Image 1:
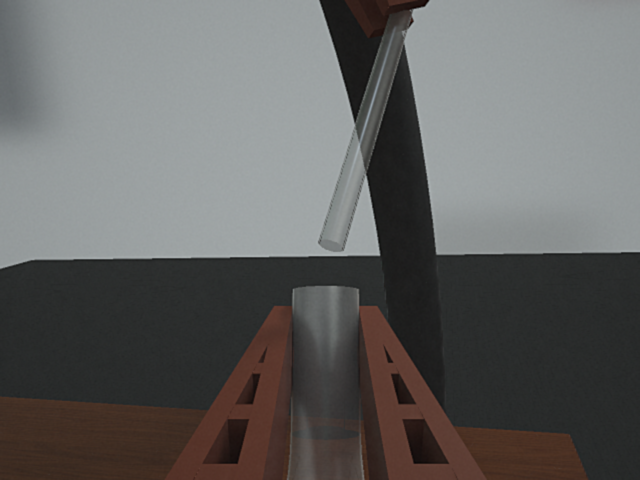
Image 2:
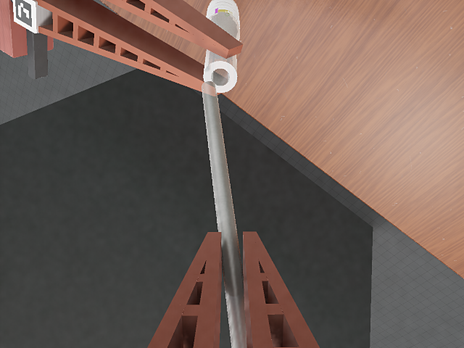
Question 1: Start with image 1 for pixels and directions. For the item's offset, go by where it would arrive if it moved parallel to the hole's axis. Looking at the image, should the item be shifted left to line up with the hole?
Yes
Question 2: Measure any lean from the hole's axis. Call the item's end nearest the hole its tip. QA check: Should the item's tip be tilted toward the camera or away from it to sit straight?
The tip should be tilted 12° away from the camera.
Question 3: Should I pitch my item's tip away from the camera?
Yes.
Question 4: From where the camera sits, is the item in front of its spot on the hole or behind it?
in front
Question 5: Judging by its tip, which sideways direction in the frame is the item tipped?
Left
